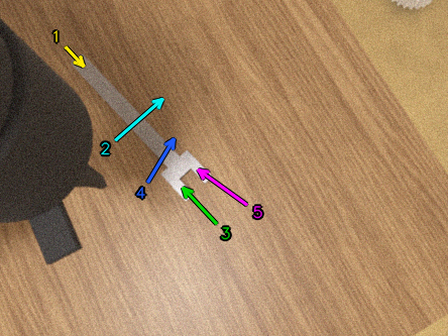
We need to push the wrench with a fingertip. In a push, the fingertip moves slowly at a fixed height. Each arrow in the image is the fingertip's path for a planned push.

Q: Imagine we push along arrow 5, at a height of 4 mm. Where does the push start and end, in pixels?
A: From [246, 204] to [199, 170]

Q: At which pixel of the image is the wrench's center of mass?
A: [141, 128]

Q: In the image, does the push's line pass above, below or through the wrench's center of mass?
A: Through it

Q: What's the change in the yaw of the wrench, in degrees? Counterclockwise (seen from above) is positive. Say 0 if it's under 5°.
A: 0
